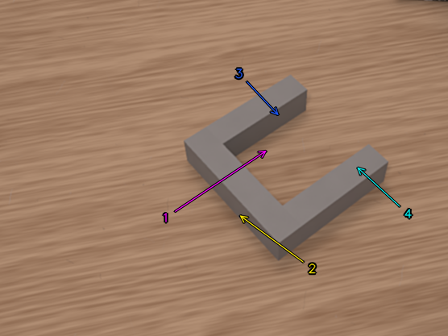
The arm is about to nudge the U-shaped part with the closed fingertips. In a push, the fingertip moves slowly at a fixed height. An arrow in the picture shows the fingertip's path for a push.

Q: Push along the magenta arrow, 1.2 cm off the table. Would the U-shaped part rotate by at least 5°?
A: Yes
